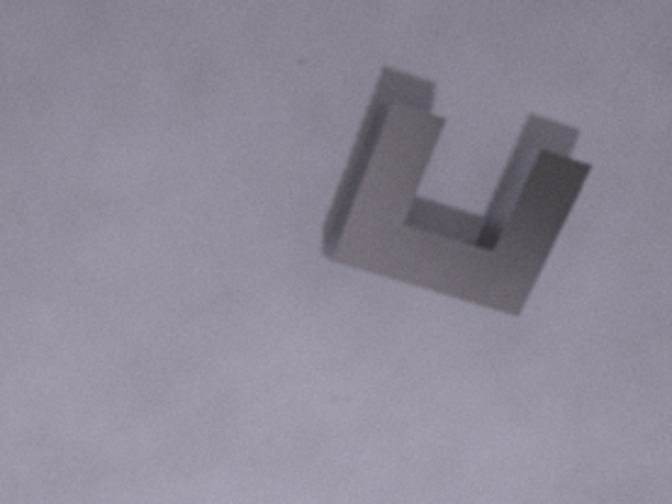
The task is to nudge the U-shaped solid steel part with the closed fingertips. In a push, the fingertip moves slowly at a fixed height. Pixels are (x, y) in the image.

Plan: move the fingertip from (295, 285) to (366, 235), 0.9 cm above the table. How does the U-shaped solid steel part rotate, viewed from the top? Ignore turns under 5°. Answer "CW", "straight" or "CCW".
CW
